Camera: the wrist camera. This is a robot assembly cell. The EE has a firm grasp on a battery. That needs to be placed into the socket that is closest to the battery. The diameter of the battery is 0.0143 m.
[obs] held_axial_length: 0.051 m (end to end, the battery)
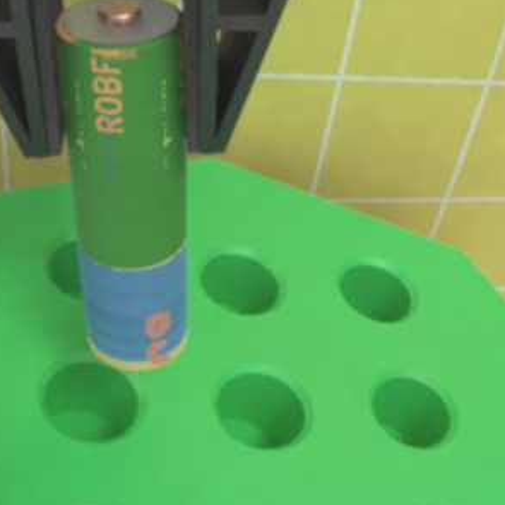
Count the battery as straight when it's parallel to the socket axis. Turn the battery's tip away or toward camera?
away
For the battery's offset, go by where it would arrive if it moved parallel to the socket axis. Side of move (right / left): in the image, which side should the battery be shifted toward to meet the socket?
Left
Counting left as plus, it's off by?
-3.9 mm
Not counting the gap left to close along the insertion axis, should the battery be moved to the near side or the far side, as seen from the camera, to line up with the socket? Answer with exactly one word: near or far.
near
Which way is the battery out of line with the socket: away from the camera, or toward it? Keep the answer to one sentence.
It is out of line away from the camera.
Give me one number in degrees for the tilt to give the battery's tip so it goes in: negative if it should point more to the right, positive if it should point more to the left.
+13.8°
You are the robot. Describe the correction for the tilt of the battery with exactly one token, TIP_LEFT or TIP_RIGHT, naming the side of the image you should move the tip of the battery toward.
TIP_LEFT
